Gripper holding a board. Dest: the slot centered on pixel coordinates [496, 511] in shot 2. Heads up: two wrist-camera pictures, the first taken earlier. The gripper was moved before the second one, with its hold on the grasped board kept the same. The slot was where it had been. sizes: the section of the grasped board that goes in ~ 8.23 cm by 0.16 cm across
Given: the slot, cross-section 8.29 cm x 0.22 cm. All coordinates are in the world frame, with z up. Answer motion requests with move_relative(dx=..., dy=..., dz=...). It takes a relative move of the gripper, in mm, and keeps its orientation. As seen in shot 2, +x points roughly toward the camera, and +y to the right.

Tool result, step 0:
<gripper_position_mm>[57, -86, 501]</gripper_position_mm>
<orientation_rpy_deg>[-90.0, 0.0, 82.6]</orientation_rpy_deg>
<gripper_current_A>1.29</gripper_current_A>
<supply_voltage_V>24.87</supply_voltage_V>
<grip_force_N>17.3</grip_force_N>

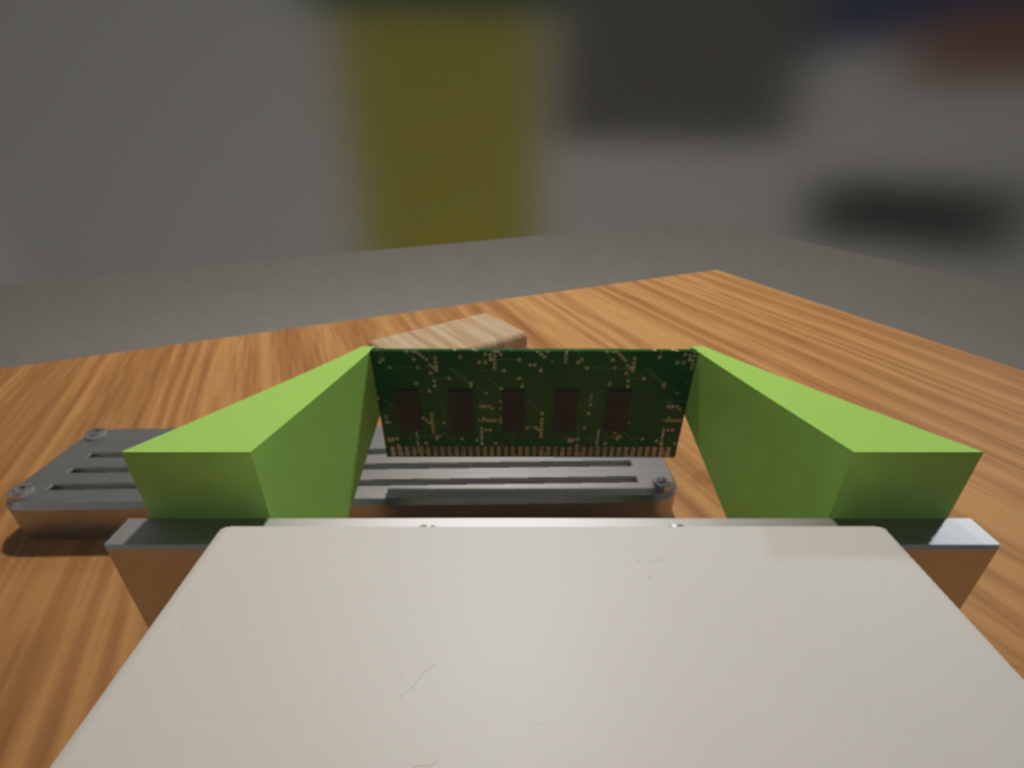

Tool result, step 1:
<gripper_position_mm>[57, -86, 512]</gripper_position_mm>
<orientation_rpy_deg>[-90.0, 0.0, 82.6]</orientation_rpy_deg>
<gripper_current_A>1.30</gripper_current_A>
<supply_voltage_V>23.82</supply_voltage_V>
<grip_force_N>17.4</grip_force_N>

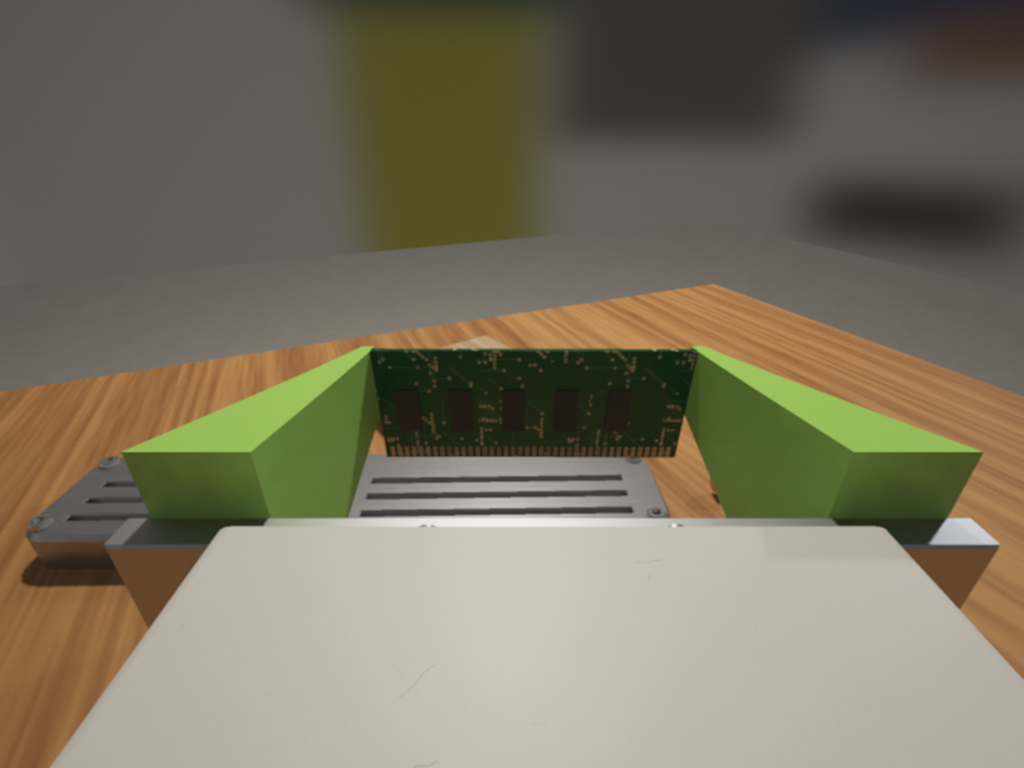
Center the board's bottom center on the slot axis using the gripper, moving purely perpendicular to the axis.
move_relative(dx=-1, dy=-10, dz=0)
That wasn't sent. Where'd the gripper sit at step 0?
[57, -86, 501]
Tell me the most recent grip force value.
17.4 N
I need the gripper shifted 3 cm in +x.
move_relative(dx=30, dy=0, dz=0)
